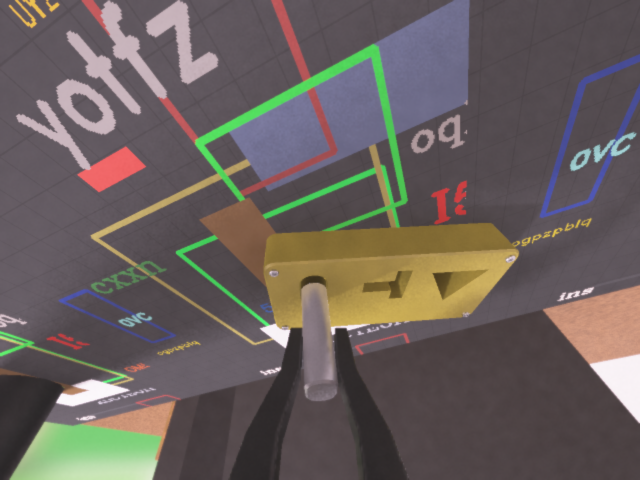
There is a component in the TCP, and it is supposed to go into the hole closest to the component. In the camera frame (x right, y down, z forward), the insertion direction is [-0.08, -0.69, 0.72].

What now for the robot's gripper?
It's lined up and straight, so guide it straight in.
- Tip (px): (313, 295)
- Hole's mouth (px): (313, 291)
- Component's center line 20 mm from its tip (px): (316, 331)
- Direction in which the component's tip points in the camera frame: [-0.08, -0.69, 0.72]
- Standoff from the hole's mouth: 3 mm
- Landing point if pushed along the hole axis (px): (313, 291)
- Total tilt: 0 degrees
